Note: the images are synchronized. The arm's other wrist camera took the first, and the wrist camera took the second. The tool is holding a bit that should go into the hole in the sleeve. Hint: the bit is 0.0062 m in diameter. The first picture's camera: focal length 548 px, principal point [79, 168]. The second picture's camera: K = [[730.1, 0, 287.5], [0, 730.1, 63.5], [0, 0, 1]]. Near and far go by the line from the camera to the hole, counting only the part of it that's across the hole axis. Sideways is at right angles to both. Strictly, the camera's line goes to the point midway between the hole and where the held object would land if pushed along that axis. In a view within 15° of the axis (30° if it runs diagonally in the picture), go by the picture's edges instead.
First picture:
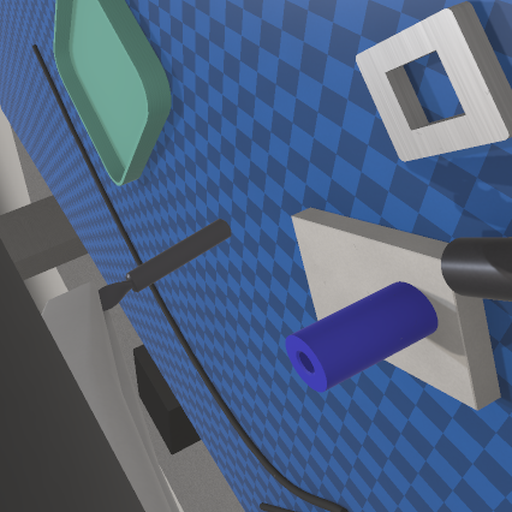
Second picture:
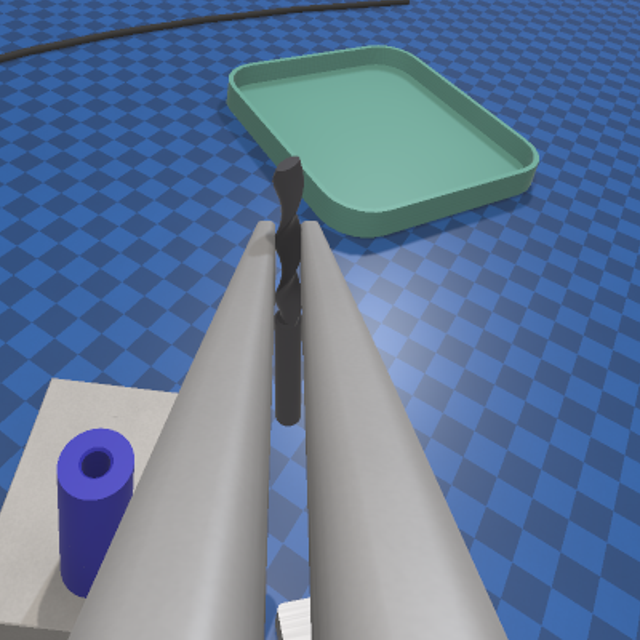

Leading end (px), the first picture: [226, 226]
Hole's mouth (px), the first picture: [305, 363]
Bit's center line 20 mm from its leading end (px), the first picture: [169, 260]
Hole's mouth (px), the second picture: [96, 462]
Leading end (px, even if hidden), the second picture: [288, 416]
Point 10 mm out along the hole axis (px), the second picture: [96, 434]
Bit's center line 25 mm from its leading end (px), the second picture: [288, 342]
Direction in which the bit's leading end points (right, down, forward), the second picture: [0.00, 0.88, 0.47]
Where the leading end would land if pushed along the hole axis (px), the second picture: [285, 431]
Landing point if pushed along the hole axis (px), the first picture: [242, 219]
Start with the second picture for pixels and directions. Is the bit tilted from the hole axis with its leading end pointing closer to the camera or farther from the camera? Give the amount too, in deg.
0 degrees
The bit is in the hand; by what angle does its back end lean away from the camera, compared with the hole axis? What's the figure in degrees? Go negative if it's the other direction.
0
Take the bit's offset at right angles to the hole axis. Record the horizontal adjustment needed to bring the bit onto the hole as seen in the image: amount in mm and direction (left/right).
43 mm left
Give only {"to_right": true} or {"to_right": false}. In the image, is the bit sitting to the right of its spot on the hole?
{"to_right": true}
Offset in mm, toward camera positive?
-11 mm
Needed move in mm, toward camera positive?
11 mm
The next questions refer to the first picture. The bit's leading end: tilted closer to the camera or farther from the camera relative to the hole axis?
Closer
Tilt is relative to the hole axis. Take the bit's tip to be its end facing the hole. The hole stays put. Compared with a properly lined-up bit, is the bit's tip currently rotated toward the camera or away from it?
The tip is rotated 4° toward the camera.
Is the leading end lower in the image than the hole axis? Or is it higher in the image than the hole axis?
Higher
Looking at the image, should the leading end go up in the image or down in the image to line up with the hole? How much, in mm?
43 mm down
